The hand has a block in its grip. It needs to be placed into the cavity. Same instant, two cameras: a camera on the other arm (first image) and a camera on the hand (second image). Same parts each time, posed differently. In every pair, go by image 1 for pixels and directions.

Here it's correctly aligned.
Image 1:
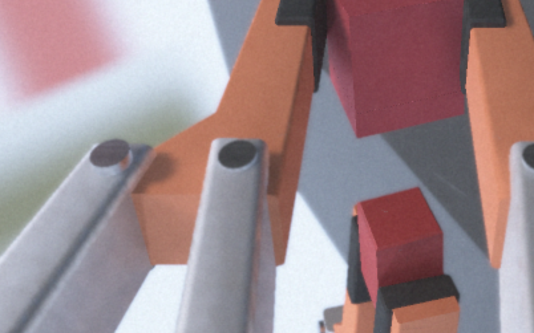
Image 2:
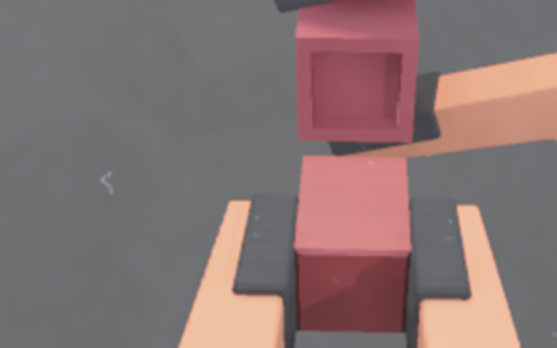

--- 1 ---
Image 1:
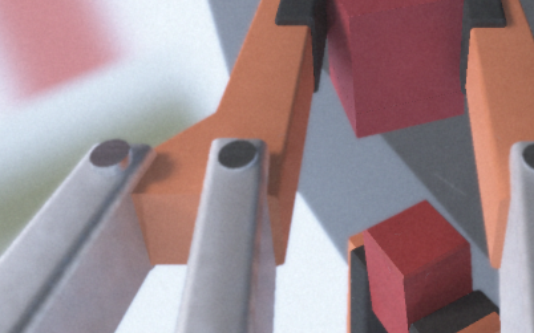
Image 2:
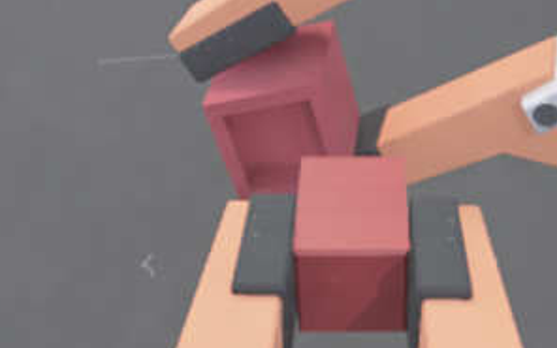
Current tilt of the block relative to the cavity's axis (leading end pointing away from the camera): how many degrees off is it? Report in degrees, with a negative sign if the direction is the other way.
2
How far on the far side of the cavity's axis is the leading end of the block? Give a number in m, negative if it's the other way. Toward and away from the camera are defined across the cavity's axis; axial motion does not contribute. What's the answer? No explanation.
-0.0146
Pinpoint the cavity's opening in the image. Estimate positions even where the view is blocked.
(394, 95)

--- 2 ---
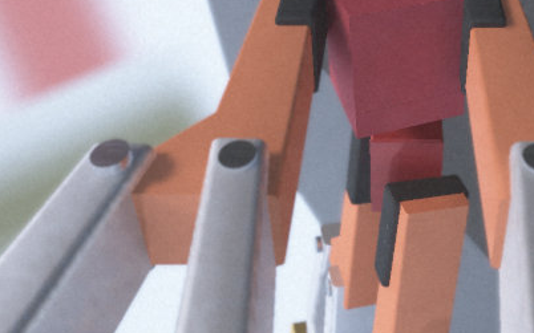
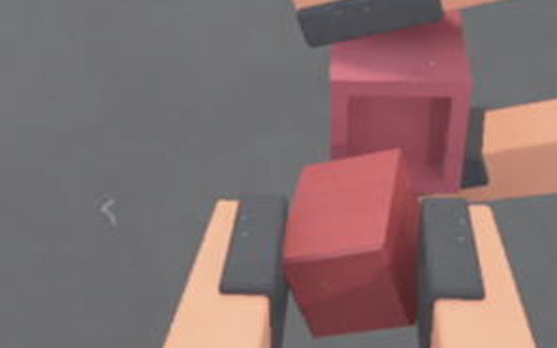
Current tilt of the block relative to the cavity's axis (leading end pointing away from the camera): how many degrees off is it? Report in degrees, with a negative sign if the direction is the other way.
-7
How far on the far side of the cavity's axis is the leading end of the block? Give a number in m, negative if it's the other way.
0.0056
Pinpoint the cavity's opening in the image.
(394, 95)
